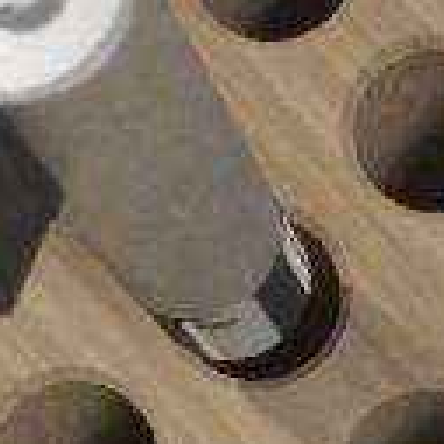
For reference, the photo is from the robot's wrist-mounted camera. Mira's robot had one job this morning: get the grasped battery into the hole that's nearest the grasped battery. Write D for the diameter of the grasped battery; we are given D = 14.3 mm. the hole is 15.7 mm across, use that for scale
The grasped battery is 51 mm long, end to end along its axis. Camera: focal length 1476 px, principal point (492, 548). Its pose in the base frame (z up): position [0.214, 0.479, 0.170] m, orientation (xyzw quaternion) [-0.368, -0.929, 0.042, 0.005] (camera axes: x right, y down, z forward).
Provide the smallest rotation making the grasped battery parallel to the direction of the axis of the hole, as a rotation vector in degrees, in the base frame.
[-5, 1, 0]
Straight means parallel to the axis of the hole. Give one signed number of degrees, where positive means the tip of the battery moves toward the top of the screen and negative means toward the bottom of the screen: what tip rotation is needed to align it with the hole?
4
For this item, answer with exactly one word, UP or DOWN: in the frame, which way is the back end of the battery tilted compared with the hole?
UP
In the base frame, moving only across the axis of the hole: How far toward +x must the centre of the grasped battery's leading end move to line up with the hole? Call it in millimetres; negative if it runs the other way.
-1.1
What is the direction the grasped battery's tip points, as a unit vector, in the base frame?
[0.02, 0.08, -1.00]
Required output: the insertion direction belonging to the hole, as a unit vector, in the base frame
[0.00, 0.00, -1.00]
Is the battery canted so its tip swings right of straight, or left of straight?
Right
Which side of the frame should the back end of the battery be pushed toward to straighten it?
Right
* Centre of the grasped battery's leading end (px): (230, 282)
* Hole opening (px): (254, 293)
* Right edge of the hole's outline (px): (339, 293)
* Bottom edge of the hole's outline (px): (253, 378)
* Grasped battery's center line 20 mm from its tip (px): (165, 194)
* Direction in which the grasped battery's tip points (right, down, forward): [0.07, 0.15, 0.99]
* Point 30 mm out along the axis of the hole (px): (178, 187)
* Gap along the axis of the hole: 5.6 mm
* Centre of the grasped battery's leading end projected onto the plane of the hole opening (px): (242, 298)
